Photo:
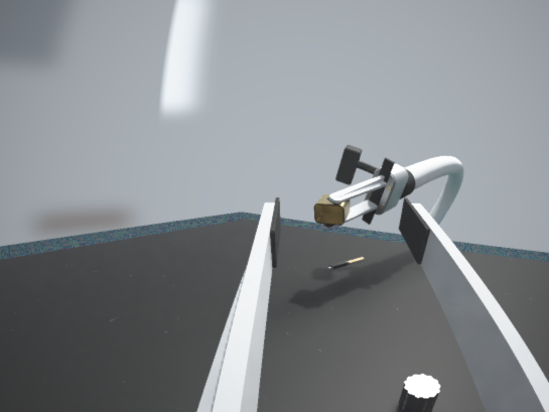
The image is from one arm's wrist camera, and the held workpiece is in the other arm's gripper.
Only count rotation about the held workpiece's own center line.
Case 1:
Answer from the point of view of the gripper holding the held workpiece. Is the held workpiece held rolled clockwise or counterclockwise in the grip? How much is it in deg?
19° clockwise

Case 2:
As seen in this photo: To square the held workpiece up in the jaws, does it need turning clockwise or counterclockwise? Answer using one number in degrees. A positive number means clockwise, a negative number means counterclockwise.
19

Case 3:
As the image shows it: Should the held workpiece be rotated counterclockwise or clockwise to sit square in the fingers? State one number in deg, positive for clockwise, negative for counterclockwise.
19
